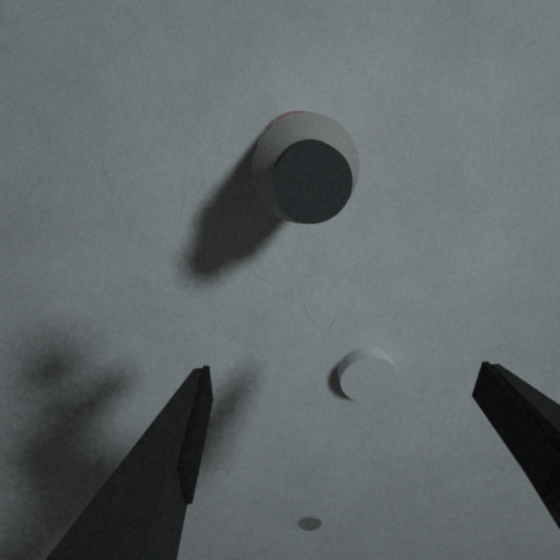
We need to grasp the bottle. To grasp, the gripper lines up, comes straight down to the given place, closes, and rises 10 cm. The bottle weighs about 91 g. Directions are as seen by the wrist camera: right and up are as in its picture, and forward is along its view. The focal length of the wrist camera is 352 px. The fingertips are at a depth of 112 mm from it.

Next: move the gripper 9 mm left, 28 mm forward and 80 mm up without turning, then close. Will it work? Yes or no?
Yes

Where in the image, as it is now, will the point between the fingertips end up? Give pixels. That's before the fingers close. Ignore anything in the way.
(308, 159)

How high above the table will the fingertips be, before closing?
73 mm

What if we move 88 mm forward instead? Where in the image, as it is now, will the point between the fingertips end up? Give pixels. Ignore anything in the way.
(316, 336)

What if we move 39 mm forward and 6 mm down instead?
(327, 367)
